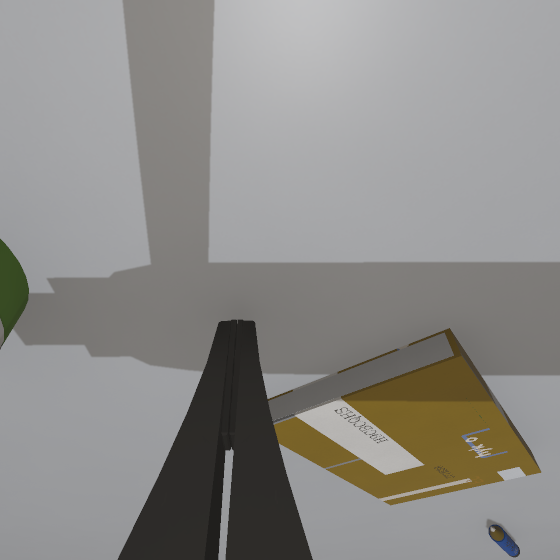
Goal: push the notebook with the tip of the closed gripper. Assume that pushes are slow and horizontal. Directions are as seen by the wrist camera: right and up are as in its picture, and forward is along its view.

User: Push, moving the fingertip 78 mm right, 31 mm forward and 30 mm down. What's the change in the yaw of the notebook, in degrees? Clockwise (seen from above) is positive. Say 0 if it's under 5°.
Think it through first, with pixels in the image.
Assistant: The push goes from (238, 328) to (445, 394).
In the image, it goes mostly right.
The center of mass is at (411, 441).
The push's line passes above the center of mass.
Pushing right, above the center of mass, turns it clockwise.
Answer: 19

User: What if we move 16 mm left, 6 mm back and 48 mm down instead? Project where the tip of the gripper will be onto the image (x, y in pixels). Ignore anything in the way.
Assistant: (183, 493)

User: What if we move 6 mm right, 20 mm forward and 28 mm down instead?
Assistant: (260, 397)
